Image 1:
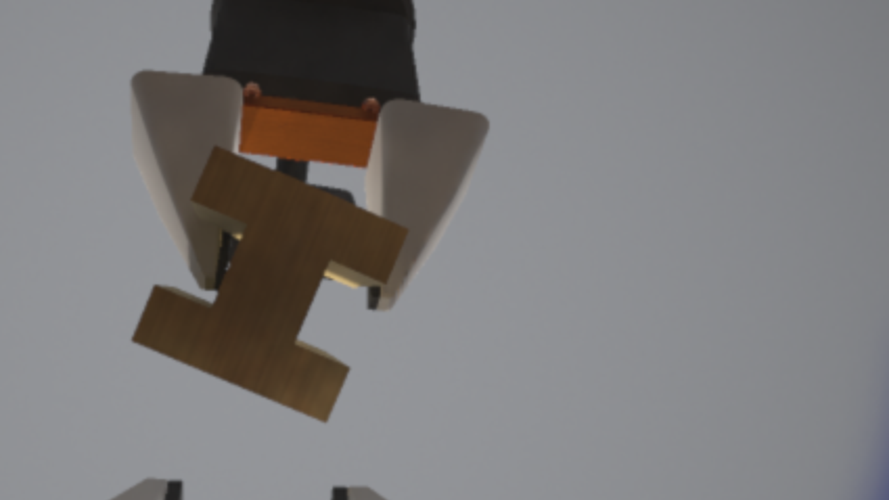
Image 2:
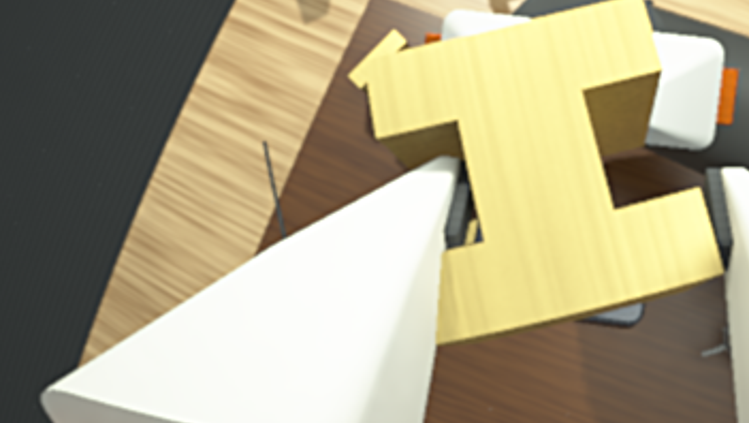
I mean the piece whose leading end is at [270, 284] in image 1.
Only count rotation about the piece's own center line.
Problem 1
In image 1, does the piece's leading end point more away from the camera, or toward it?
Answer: Toward
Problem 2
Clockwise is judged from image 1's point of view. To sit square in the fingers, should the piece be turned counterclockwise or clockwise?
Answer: Counterclockwise
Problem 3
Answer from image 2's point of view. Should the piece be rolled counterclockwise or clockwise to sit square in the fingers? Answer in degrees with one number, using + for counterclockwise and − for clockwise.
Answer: -17
